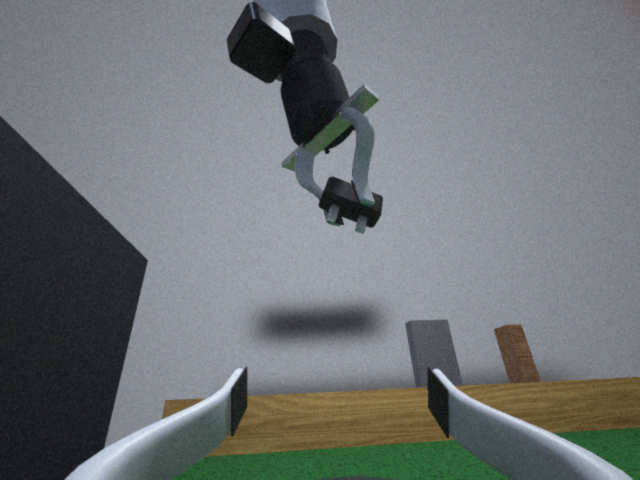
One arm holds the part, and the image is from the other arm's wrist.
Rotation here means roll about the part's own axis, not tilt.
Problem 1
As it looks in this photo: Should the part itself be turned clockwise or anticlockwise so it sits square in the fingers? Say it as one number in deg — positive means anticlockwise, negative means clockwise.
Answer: -27
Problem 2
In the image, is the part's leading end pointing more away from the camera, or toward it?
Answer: toward
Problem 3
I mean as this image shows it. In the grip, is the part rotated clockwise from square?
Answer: no
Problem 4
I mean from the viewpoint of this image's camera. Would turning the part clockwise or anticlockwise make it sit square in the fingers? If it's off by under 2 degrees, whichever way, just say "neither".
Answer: clockwise
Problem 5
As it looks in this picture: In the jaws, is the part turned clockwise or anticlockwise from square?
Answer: anticlockwise
